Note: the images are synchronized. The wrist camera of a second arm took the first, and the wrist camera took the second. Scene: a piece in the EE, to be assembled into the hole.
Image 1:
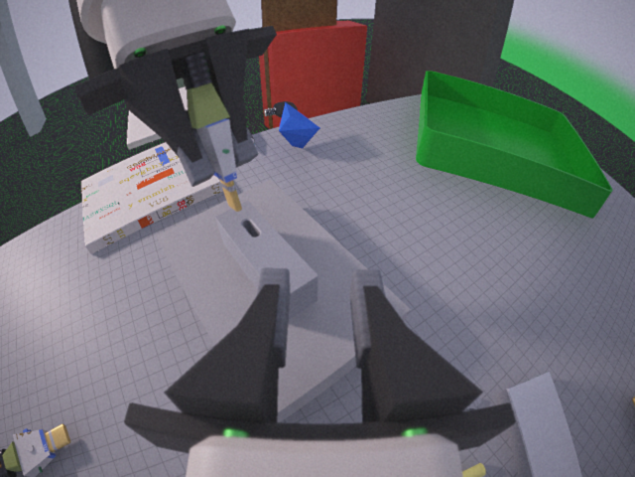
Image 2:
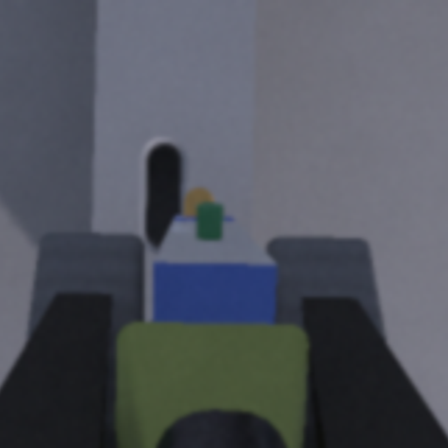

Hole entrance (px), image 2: [163, 195]
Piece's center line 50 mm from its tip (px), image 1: [201, 96]
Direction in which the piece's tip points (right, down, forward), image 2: [-0.02, -0.24, 0.97]
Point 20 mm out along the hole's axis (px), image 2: [164, 196]
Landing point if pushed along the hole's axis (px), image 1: [239, 225]
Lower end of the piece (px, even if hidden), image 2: [197, 237]
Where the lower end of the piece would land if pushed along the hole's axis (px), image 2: [194, 233]
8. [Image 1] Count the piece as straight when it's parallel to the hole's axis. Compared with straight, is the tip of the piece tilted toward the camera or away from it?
The tip is tilted 17° toward the camera.
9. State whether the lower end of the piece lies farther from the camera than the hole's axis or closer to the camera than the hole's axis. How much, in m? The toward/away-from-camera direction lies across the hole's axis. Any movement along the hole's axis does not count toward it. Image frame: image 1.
Farther, 0.0028 m
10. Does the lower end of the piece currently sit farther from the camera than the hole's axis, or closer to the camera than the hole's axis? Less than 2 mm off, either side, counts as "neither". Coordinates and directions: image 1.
Farther
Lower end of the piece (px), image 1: [235, 207]
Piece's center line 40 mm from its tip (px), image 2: [210, 427]
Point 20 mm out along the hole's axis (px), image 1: [244, 194]
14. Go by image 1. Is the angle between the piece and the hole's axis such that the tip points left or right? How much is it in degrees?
Right, 6°
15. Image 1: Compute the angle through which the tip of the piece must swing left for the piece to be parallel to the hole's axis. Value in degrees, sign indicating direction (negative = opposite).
6
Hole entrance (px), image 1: [250, 227]
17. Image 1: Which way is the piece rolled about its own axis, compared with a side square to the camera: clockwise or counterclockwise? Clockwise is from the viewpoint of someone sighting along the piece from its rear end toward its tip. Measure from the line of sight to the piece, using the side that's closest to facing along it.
Counterclockwise
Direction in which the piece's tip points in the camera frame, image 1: [0.17, 0.81, 0.56]
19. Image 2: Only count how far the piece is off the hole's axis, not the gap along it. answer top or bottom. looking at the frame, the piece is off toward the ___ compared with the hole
bottom
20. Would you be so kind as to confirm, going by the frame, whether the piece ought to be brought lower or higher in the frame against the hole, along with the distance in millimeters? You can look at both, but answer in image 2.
Higher, 4.4 mm
